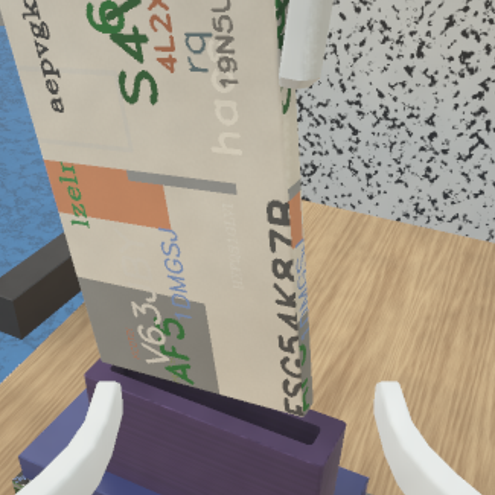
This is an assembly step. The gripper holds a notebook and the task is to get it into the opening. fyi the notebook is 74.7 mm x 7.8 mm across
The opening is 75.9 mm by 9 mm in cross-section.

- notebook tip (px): (201, 380)
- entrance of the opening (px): (211, 397)
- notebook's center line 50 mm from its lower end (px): (175, 238)
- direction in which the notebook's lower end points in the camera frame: [0.10, 0.79, 0.61]
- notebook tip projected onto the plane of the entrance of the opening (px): (201, 407)
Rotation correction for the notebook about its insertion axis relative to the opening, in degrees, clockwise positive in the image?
-2
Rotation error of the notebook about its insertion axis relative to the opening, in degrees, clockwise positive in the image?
+2
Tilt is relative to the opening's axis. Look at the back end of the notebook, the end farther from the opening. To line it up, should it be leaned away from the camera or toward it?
Toward it
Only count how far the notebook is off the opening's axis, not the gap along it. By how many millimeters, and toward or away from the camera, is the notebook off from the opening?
4.7 mm toward the camera.
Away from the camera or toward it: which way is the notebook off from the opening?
toward
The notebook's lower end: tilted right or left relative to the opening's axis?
right
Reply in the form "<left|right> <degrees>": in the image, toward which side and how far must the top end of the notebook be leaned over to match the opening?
right 7
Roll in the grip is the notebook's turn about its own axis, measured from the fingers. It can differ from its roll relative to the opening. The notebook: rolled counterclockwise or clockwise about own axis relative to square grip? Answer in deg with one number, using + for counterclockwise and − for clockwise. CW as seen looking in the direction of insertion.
0
